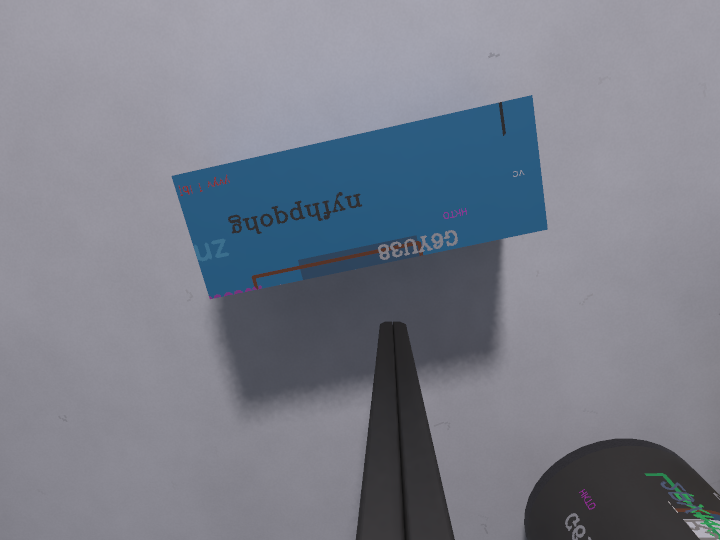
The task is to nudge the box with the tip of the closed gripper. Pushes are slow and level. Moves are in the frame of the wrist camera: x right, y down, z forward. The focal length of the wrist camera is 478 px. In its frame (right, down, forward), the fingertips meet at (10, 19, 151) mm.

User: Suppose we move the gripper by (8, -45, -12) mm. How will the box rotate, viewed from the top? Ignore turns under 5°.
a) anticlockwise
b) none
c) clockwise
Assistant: a

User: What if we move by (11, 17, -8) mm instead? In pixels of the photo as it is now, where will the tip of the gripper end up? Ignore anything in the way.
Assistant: (430, 389)

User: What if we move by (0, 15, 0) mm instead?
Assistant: (392, 377)

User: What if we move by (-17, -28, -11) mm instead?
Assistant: (338, 236)

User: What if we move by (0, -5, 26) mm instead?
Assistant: (387, 306)

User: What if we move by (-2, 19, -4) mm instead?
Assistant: (385, 390)
